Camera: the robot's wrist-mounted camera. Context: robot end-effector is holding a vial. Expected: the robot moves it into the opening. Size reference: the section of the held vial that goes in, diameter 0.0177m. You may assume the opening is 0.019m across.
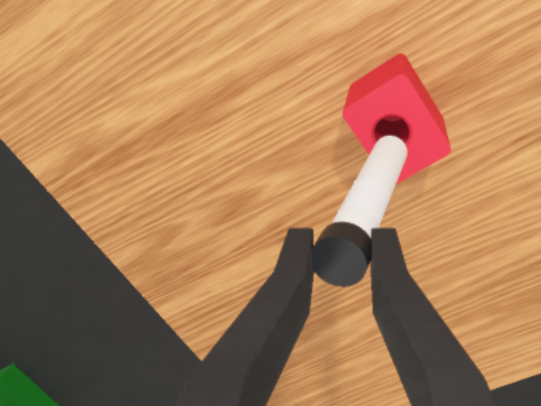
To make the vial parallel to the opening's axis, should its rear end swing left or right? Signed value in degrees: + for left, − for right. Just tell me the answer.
-10

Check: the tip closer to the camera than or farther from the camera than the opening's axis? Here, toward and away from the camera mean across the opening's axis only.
farther

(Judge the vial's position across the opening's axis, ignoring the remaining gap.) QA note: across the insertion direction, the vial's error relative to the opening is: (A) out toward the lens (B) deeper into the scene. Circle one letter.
B
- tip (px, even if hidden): (390, 151)
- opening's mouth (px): (391, 133)
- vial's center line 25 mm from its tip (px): (381, 169)
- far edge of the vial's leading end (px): (390, 164)
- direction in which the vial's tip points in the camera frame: [0.24, -0.46, 0.86]
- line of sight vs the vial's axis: 24 deg
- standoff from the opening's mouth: 6.0 mm
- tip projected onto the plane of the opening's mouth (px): (390, 146)
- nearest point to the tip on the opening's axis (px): (391, 137)
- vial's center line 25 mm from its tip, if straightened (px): (390, 170)
